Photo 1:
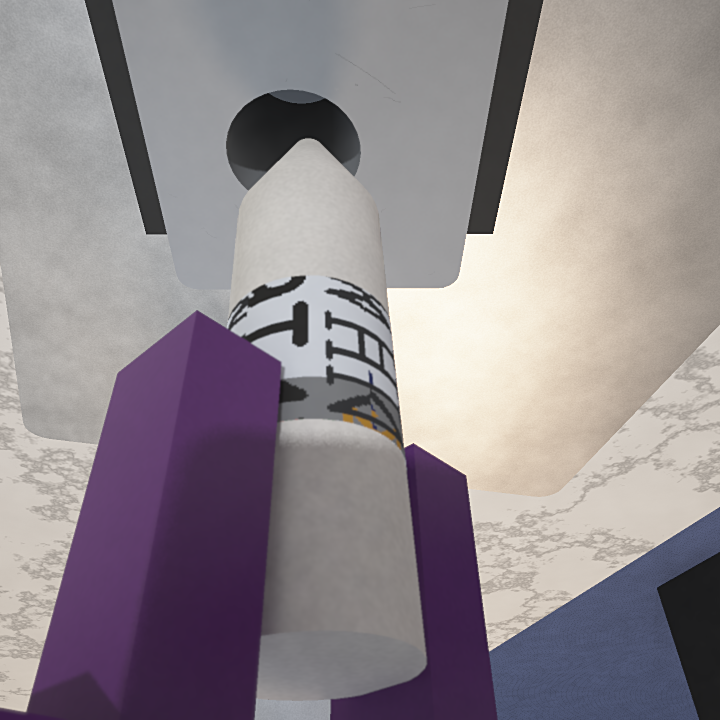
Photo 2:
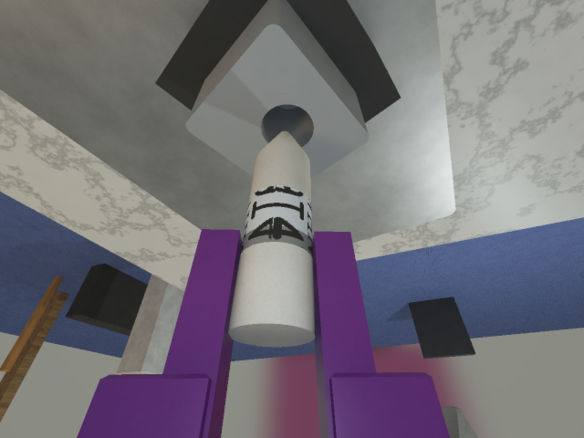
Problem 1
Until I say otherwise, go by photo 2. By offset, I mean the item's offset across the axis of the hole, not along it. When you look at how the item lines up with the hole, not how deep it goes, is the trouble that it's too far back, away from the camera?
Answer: Yes

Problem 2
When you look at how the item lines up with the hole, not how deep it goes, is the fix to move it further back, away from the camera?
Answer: No

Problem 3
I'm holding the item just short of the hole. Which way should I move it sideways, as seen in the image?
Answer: Right.

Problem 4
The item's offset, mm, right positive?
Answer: -1 mm
